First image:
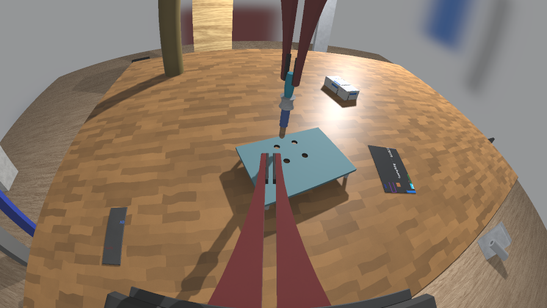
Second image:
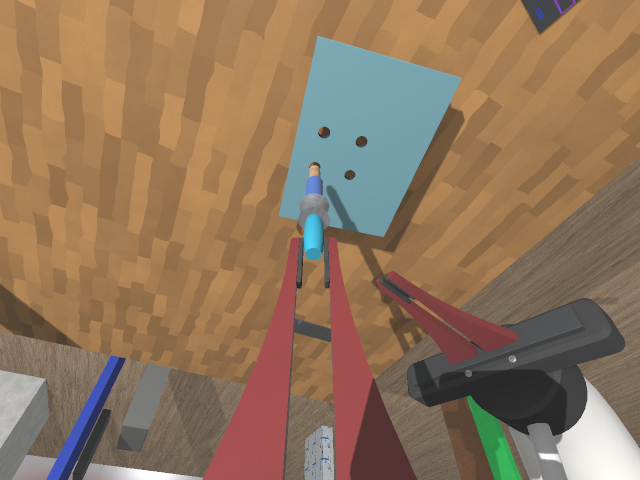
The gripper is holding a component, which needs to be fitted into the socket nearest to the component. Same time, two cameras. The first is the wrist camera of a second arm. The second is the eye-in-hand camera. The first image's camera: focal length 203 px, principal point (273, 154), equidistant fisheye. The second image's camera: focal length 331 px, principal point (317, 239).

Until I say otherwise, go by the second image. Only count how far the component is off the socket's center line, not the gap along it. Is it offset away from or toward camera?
Toward
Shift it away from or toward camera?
Away
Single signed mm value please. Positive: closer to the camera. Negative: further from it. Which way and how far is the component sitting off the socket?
5.3
